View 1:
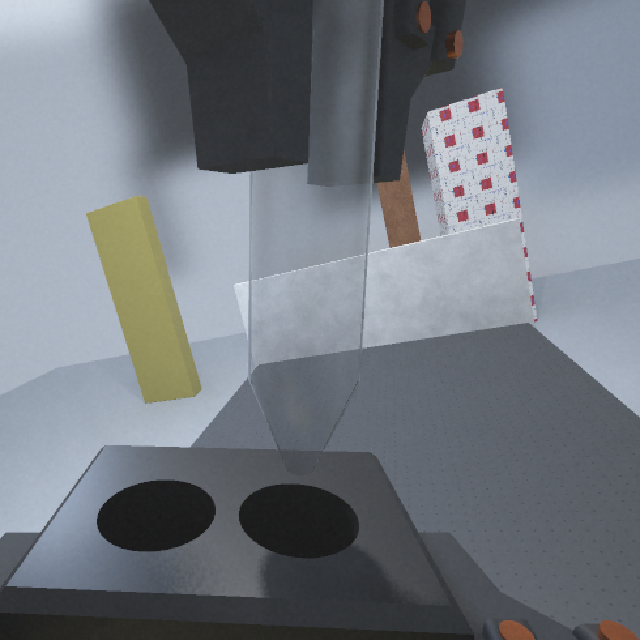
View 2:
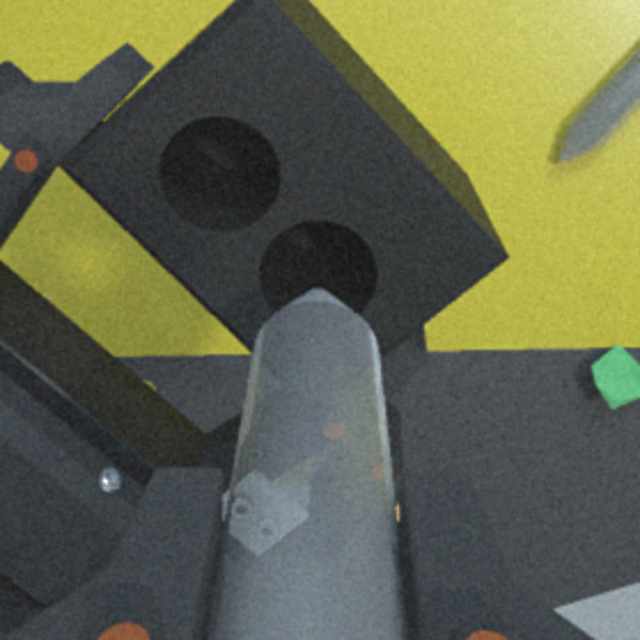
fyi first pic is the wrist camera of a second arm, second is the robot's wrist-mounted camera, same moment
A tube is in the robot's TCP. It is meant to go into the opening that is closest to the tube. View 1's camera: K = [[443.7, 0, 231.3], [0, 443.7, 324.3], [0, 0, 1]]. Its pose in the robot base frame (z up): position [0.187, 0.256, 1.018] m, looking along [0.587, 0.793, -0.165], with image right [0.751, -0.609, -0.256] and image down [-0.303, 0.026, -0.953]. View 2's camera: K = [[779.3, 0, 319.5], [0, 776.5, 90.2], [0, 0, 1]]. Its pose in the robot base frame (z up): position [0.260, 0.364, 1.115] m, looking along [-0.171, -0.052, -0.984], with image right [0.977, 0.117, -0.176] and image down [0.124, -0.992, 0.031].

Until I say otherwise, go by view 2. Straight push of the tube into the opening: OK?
Yes. It's lined up and straight, so slide it straight in.
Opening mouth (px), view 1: (297, 516)
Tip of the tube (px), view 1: (299, 468)
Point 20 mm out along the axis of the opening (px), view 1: (301, 422)
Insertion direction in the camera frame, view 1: [0.00, 0.98, 0.20]
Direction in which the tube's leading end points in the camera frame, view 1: [0.00, 0.98, 0.20]
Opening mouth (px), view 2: (318, 275)
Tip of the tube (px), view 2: (317, 301)
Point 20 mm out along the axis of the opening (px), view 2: (316, 328)
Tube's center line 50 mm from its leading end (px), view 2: (311, 502)
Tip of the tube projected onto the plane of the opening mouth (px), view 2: (318, 275)
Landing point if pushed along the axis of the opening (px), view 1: (297, 516)
